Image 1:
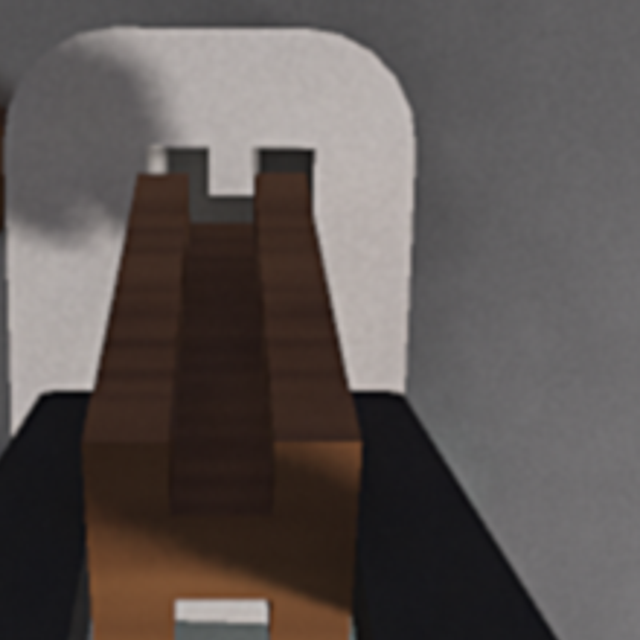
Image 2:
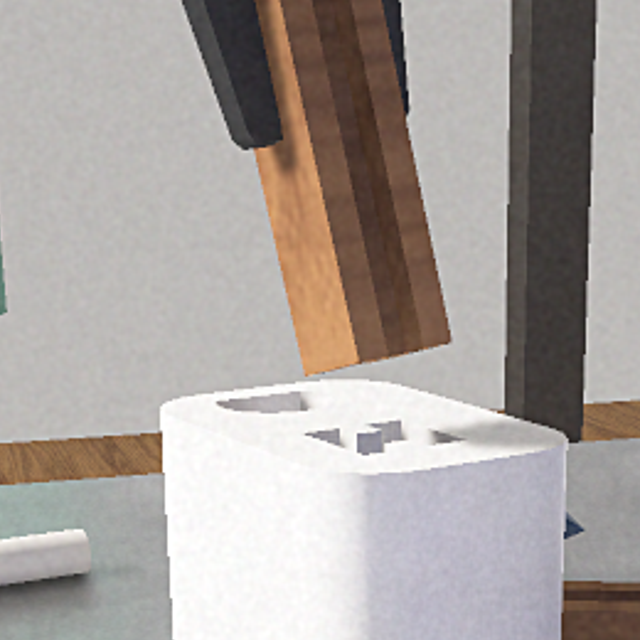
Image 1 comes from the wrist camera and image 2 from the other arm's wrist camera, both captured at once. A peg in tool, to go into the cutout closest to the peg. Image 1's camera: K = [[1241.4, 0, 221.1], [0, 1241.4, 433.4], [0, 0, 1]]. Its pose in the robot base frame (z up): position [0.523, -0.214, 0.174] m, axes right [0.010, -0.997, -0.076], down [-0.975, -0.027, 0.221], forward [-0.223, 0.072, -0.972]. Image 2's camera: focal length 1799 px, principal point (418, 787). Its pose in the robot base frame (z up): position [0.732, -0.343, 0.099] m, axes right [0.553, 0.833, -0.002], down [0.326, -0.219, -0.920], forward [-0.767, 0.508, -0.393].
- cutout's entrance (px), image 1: (229, 232)
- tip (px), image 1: (221, 252)
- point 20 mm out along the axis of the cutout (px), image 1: (214, 246)
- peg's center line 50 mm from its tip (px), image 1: (221, 539)
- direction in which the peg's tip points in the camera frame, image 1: [0.00, -0.47, 0.88]
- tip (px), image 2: (377, 359)
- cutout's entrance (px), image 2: (383, 436)
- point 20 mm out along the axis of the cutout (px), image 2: (381, 293)
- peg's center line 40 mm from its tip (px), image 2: (314, 67)
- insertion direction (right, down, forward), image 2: [0.00, 0.92, 0.39]
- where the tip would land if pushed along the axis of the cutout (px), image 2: (378, 435)
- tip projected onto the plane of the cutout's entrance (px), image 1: (229, 244)
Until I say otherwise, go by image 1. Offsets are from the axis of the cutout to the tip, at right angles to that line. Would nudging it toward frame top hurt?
No
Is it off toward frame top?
No
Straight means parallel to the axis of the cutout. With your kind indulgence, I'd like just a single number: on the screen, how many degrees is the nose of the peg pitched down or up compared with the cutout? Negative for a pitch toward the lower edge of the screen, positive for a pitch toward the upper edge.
+16°
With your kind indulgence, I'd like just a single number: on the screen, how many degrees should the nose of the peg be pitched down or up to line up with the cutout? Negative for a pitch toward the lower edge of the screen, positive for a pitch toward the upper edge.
-16°
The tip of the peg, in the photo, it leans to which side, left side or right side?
left
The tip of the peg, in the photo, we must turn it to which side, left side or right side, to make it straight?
right
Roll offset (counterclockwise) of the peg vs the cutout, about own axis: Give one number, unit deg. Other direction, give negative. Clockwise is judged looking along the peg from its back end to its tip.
0
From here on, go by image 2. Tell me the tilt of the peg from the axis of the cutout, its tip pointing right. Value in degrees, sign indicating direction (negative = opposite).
12
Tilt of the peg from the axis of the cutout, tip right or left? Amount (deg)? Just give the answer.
right, 12°
